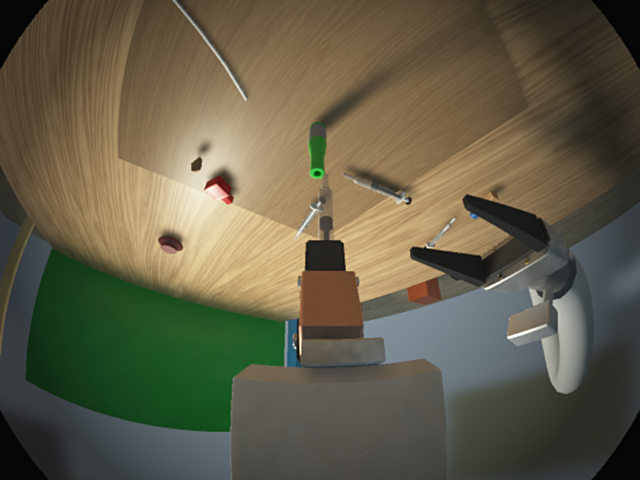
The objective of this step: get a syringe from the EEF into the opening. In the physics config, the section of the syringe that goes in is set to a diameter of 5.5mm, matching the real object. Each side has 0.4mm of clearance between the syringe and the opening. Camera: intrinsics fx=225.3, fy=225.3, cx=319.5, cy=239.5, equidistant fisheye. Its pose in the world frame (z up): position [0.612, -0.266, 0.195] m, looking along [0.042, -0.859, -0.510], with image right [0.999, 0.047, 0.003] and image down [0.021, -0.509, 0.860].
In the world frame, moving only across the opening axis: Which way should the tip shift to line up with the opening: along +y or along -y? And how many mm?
1.1 mm +y
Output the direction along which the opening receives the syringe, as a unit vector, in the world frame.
[0.00, 0.00, -1.00]
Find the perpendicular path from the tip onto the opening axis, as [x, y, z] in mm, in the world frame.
[-5.9, 1.1, 0.0]
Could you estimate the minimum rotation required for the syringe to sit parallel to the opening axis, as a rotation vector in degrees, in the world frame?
[0, 0, 0]
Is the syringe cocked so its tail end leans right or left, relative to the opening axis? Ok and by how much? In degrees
0 degrees
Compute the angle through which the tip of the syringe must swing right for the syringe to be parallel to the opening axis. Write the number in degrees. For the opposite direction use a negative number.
0
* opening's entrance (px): (317, 173)
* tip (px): (325, 175)
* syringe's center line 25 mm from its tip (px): (325, 199)
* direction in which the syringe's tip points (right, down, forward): [0.00, -0.86, 0.51]
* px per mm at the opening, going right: 1.3
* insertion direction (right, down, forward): [0.00, -0.86, 0.51]
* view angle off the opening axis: 43 degrees
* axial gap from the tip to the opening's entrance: 0.5 mm
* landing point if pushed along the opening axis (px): (325, 175)
